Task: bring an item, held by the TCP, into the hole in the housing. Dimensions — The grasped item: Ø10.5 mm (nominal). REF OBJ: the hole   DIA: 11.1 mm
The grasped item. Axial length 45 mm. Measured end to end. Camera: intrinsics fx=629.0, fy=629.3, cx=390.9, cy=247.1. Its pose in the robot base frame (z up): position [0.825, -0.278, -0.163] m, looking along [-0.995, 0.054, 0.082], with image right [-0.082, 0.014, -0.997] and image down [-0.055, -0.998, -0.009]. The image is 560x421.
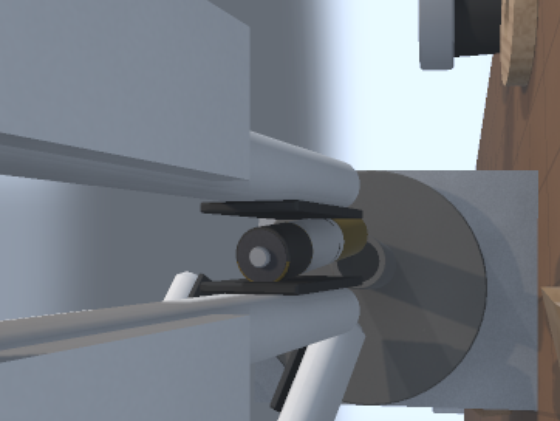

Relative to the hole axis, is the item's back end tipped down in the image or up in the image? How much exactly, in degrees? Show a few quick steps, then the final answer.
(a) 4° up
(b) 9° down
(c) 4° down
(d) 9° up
Leading end at (347, 233)
30 mm back along its center line: (295, 247)
If it were straight, that would be at (324, 221)
The difference has a component of 25.3 px down in the image
At about 5.12 px/mm, that's 25.3 / 5.12 = 4.9 mm
Its back end leans asin(4.9 / 30) = 9° that way, so its leading end points up in the image
Answer: b
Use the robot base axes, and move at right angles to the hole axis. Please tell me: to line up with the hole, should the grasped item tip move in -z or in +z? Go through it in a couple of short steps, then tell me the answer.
Move right ≈ 1.0 mm, along [0.00, 0.01, -1.00]
Move down in the image ≈ 6.2 mm, along [0.00, -1.00, -0.01]
z: 1.0 × -1.0 + 6.2 × -0.01 = -1.1 mm
Answer: -z
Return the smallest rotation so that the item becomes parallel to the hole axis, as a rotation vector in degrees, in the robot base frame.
[0, 11, 10]
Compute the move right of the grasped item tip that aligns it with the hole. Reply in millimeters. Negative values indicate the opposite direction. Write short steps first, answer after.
Leading end at (347, 233), hole at (358, 261)
Gap along the axis ≈ 11.3 mm
Pushed straight in, it lands at (354, 237)
Its miss has a component of 3.9 px left
Scale that way ≈ 3.83 px/mm
Offset = 3.9 / 3.83 = 1.0 mm
Answer: 1.0
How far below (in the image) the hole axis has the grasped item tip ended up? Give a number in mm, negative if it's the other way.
-6.2
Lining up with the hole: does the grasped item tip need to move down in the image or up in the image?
down
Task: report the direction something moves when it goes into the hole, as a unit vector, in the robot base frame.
[-1.00, 0.00, 0.00]
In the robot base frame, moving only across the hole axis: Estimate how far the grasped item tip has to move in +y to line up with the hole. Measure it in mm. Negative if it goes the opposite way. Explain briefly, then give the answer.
Move right ≈ 1.0 mm, along [0.00, 0.01, -1.00]
Move down in the image ≈ 6.2 mm, along [0.00, -1.00, -0.01]
y: 1.0 × 0.01 + 6.2 × -1.0 = -6.2 mm
Answer: -6.2
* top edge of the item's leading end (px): (346, 212)
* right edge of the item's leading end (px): (367, 234)
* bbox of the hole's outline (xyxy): [336, 239, 379, 282]
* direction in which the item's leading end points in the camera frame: [0.28, -0.11, 0.95]
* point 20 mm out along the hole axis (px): (346, 258)
